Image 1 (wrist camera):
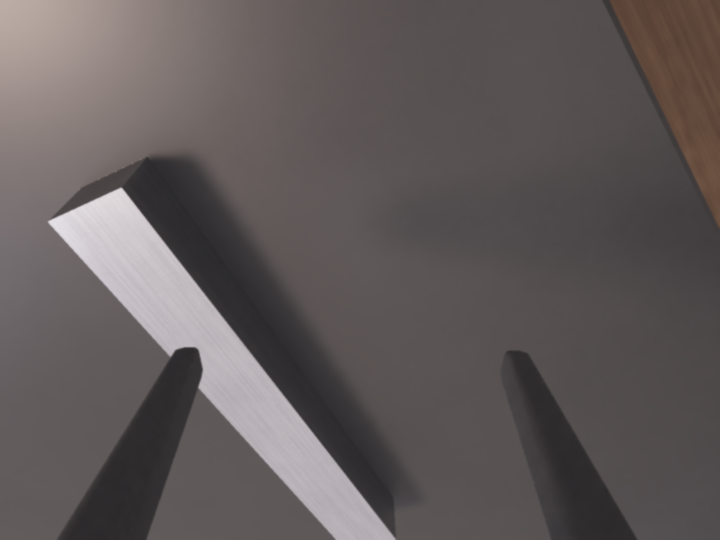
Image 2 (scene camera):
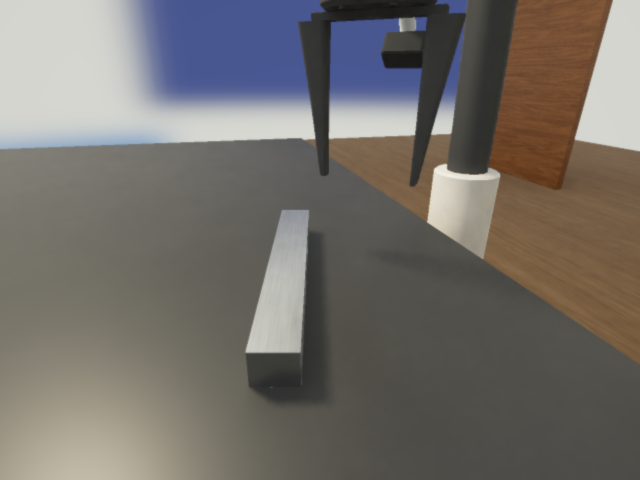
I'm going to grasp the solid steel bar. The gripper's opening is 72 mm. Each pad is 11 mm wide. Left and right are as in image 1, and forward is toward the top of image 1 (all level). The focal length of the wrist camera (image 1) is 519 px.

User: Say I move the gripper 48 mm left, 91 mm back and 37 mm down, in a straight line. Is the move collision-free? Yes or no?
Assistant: Yes

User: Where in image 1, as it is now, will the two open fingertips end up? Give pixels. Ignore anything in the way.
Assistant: (144, 459) and (325, 460)

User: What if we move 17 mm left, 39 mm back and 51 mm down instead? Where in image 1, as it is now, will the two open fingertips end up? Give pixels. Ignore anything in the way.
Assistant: (207, 337) and (406, 339)

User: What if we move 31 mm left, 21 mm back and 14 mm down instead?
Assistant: (115, 380) and (370, 382)

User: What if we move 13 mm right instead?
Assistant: (256, 359) and (557, 362)

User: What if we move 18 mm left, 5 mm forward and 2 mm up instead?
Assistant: (117, 350) and (431, 353)

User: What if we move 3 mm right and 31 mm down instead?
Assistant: (239, 282) and (489, 285)

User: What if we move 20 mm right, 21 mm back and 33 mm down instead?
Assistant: (301, 332) and (531, 335)

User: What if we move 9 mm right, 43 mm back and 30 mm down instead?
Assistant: (272, 388) and (488, 390)
